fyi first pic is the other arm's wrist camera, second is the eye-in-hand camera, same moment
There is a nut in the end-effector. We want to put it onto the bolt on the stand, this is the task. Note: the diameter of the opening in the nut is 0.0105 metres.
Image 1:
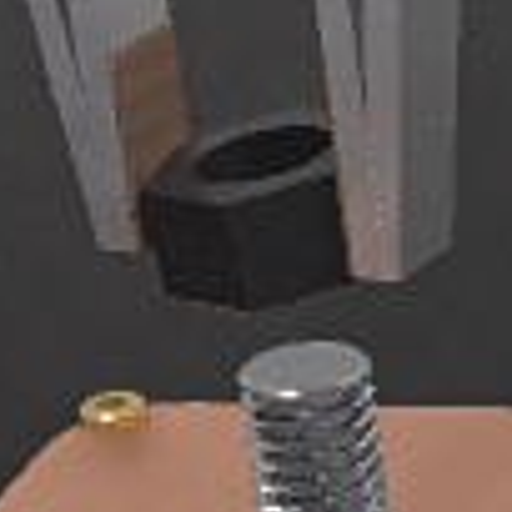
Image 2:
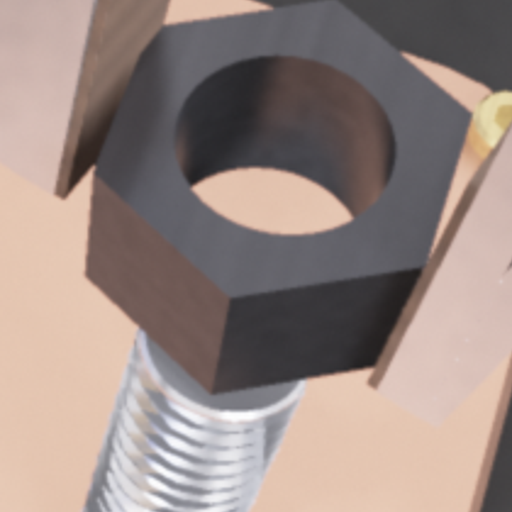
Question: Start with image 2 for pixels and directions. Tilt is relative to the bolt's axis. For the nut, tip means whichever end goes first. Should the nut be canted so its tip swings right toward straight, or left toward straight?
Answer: Left
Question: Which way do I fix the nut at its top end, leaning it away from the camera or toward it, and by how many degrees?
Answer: Away from the camera, 3°
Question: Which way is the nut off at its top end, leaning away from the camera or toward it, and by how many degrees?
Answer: Toward the camera, 3°
